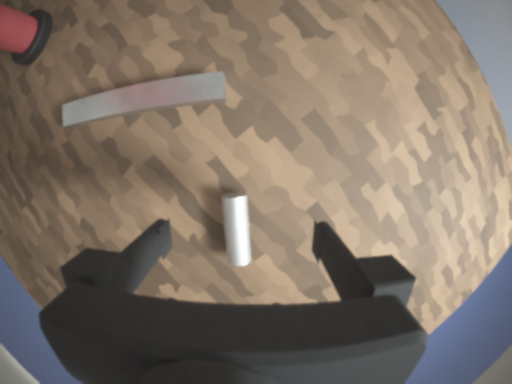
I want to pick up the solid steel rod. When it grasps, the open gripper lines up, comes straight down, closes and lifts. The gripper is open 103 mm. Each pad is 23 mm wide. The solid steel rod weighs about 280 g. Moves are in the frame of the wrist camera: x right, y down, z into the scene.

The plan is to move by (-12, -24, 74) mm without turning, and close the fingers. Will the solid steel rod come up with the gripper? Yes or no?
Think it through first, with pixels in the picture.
Open fingertips: (183, 197) and (284, 199)
Their height above the table: 9 mm
Way in: clear.
The fingers overlap it by 16 mm from their tips.
Width at the pads: 25 mm
Once gripped, the pads press on it head-on.
Weight: about 280 g
Center of mass: (236, 229), 30 mm horizontally from the middle of where it's gripped
The pads can hold that.
Answer: Yes

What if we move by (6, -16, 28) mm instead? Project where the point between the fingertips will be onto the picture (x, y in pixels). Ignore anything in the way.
(250, 209)

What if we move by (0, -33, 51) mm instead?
(244, 189)
